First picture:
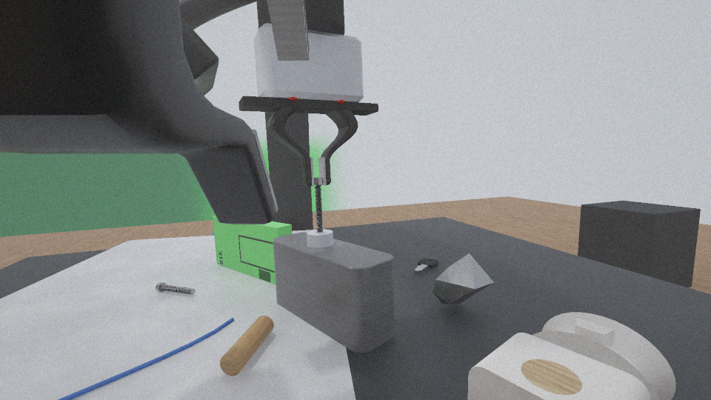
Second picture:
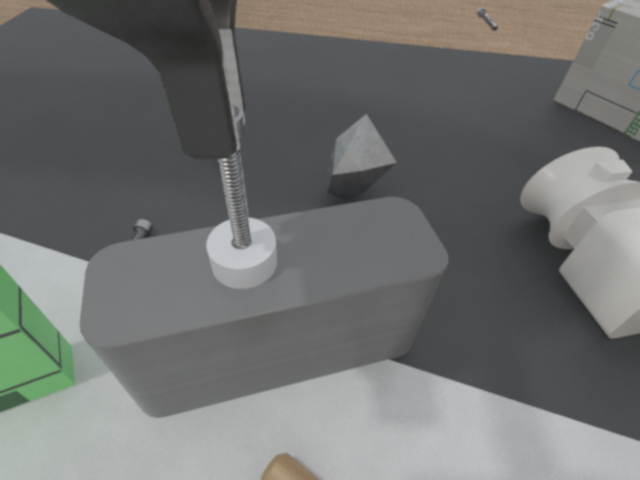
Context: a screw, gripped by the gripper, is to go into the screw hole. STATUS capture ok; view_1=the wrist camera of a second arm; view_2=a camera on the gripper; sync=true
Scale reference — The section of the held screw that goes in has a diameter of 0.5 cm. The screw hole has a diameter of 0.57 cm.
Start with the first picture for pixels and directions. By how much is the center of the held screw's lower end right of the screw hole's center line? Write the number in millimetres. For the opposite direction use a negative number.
0.1
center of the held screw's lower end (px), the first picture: (319, 232)
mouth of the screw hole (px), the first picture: (319, 232)
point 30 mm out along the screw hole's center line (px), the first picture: (318, 191)
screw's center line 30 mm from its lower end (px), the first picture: (318, 190)
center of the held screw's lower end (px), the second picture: (242, 241)
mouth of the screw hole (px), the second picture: (241, 241)
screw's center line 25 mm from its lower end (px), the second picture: (231, 169)
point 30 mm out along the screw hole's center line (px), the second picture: (227, 151)
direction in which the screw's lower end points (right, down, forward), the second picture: [-0.03, 0.66, 0.75]
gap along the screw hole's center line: 0.2 mm
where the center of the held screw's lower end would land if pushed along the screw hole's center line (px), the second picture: (242, 241)
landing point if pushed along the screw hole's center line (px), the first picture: (319, 232)
